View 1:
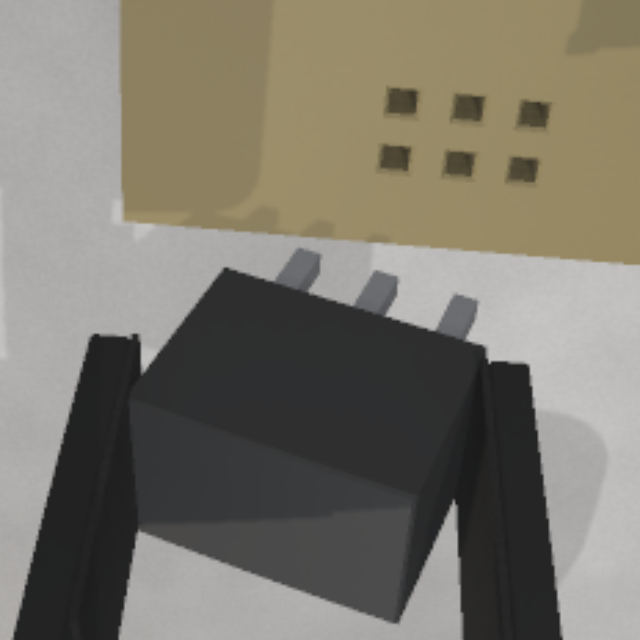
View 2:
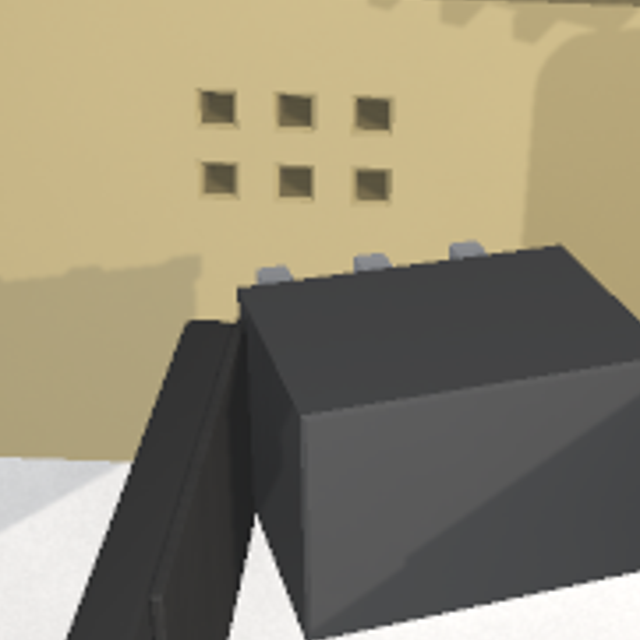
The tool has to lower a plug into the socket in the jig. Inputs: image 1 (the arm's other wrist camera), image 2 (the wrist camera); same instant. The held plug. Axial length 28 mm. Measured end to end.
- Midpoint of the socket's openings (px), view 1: (464, 138)
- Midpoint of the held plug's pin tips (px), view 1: (382, 314)
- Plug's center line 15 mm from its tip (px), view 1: (324, 413)
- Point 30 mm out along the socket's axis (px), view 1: (479, 293)
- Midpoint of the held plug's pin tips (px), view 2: (369, 311)
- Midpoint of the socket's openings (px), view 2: (294, 148)
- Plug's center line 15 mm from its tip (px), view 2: (427, 400)
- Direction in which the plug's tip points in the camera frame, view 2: [-0.33, -0.37, 0.87]
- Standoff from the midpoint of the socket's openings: 34.8 mm
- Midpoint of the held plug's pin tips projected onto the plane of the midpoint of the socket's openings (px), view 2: (390, 153)
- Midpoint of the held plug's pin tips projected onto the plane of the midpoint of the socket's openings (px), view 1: (383, 129)
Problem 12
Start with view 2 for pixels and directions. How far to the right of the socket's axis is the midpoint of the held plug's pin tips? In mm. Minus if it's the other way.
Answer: 9.8
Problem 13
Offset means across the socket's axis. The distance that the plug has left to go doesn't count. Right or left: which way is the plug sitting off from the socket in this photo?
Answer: right
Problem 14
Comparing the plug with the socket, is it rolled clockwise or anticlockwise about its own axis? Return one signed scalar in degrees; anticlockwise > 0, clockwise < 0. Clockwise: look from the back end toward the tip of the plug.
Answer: 1
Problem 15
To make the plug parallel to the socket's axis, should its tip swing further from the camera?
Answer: No
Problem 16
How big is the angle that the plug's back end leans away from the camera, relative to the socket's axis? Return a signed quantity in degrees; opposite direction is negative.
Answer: -6
